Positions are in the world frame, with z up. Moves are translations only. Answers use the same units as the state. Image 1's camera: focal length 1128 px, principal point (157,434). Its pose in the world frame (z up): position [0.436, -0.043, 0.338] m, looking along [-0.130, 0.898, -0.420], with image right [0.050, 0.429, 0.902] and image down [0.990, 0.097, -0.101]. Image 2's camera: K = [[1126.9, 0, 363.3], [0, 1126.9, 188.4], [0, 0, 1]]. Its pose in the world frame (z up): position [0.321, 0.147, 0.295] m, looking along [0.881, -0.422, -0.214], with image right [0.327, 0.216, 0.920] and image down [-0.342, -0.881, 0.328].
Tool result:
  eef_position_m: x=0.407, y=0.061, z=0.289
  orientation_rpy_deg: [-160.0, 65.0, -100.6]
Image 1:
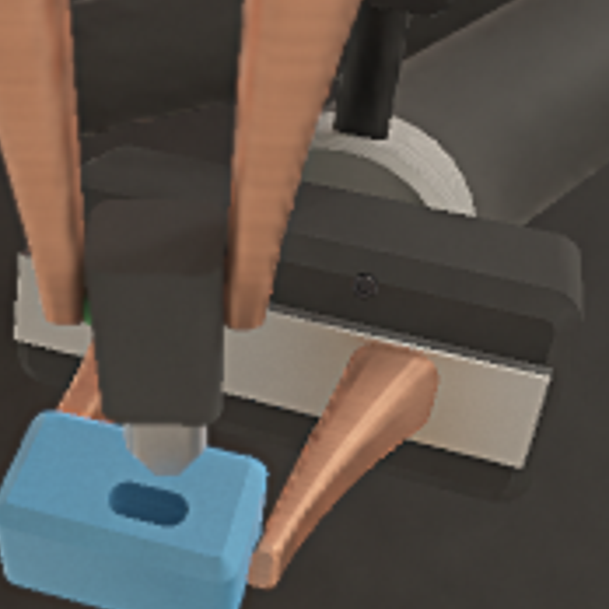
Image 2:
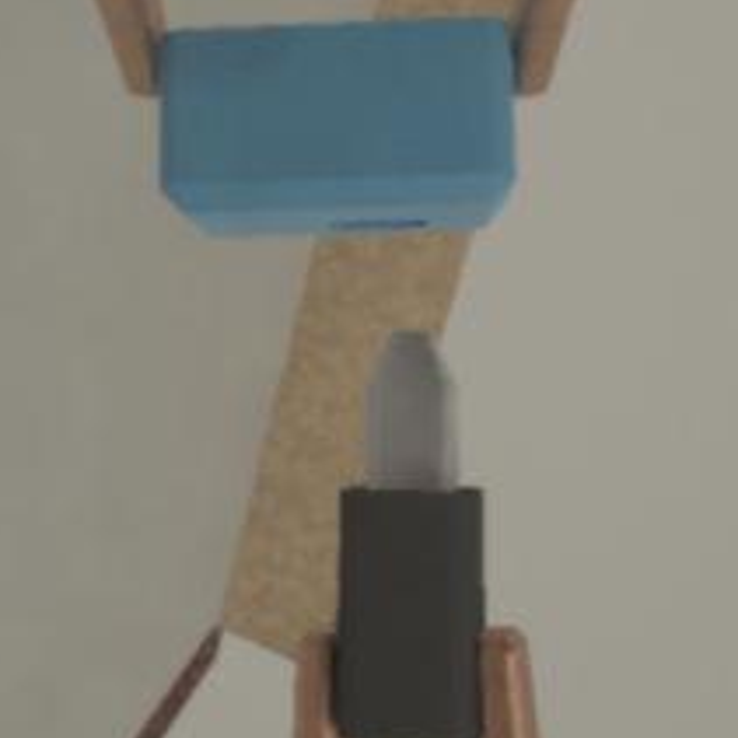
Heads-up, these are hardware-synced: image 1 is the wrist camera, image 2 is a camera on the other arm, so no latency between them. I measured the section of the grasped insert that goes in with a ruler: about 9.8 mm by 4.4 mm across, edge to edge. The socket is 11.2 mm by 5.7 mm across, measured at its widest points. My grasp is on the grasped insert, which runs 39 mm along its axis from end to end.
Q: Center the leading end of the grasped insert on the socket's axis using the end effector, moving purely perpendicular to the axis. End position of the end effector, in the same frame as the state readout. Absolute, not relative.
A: x=0.405, y=0.061, z=0.286
